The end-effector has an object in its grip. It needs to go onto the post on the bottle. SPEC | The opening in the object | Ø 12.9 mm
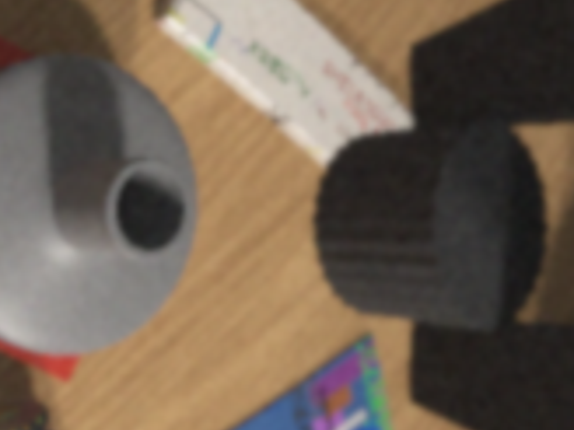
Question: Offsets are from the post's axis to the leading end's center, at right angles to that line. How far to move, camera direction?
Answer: 4.3 mm toward the camera.

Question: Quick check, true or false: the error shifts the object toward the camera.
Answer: False
